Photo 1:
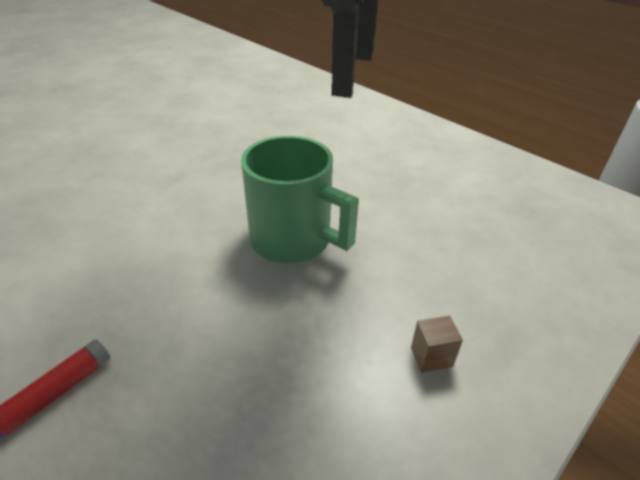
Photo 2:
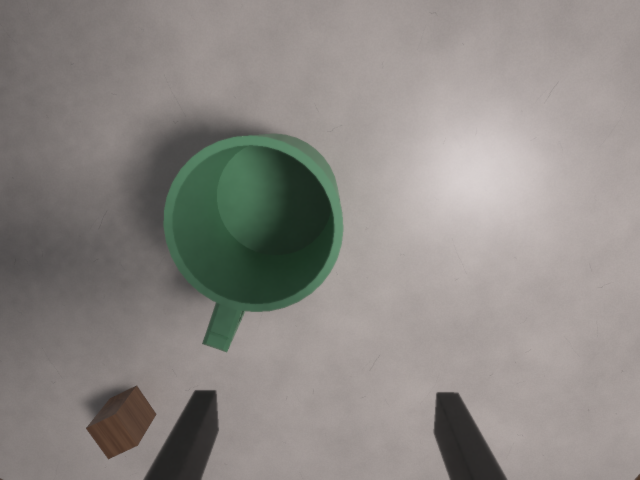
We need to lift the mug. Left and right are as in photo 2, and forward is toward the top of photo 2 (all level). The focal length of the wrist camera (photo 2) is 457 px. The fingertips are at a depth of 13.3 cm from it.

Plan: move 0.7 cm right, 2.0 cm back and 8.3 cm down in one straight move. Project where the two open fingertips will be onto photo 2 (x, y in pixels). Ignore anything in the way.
[275, 344] and [407, 345]

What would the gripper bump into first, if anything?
Nothing
